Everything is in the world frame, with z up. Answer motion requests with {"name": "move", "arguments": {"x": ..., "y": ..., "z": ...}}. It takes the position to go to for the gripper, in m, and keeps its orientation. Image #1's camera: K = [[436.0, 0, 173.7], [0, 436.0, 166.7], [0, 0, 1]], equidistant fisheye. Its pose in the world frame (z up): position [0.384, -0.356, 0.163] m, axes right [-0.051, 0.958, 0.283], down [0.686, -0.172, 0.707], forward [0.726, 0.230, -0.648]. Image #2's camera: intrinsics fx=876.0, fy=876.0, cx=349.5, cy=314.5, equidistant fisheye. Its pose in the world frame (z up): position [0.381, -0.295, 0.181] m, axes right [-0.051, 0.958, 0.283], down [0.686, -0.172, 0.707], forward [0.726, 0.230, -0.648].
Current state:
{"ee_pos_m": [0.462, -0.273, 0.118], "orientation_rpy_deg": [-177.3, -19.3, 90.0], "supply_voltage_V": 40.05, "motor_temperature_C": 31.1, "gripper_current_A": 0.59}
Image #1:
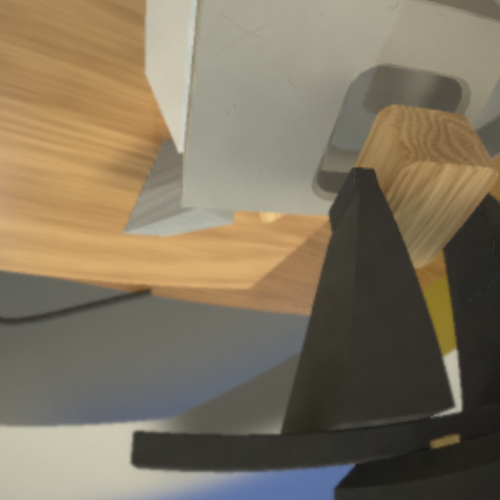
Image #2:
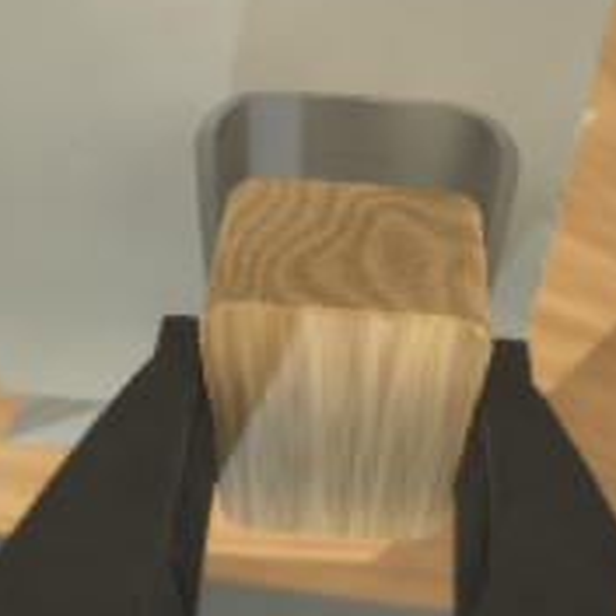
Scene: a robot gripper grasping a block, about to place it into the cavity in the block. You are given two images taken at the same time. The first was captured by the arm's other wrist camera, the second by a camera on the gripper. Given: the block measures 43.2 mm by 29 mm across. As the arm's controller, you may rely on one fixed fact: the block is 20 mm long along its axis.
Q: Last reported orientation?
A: [-177.3, -19.3, 90.0]
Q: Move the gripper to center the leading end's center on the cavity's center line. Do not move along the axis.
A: {"name": "move", "arguments": {"x": 0.462, "y": -0.273, "z": 0.118}}
